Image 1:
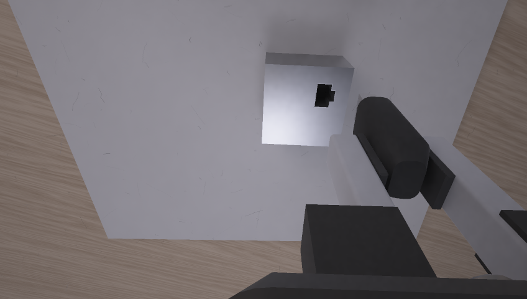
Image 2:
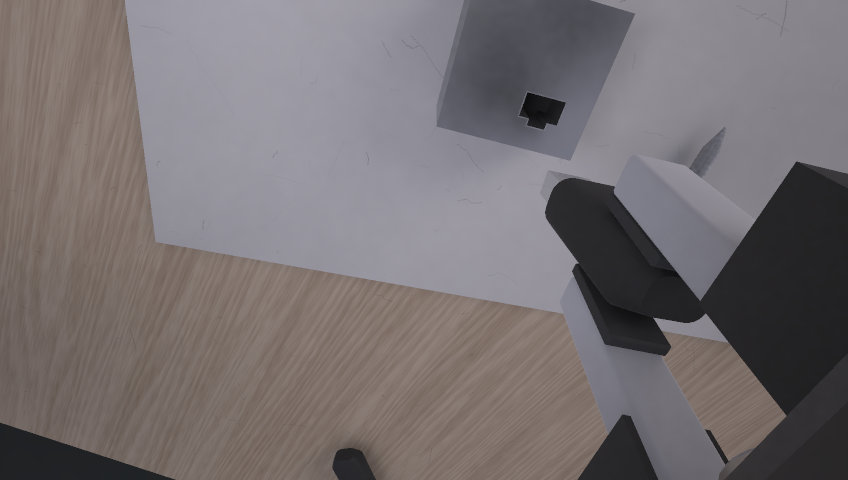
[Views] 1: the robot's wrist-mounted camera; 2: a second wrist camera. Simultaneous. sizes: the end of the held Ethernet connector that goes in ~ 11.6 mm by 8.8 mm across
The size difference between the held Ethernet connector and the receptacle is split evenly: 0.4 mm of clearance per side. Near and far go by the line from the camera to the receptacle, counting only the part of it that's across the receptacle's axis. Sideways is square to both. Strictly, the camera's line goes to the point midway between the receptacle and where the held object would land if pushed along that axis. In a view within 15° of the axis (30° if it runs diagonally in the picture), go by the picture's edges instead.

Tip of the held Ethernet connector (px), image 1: (364, 107)
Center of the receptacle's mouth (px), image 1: (323, 95)
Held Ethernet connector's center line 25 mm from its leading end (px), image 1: (378, 130)
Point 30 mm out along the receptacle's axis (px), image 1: (334, 120)
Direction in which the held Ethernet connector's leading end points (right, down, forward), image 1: [0.13, -0.46, 0.88]
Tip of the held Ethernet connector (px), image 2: (563, 185)
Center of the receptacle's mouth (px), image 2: (542, 109)
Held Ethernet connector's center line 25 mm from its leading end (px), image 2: (600, 222)
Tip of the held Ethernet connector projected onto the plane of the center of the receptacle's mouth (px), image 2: (543, 151)
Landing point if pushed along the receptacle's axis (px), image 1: (349, 86)
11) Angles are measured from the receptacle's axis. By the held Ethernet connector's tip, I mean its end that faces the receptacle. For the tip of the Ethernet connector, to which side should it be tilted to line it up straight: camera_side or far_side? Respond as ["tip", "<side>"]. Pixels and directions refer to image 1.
["tip", "camera_side"]
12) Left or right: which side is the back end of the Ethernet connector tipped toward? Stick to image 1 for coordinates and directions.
Left
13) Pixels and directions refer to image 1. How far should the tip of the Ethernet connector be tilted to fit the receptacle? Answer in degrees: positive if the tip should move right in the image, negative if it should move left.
-3.1°
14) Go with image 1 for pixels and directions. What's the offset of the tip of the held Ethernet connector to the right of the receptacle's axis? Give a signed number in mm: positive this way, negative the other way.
+13.2
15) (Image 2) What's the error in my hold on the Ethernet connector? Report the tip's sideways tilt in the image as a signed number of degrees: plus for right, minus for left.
-4.0°
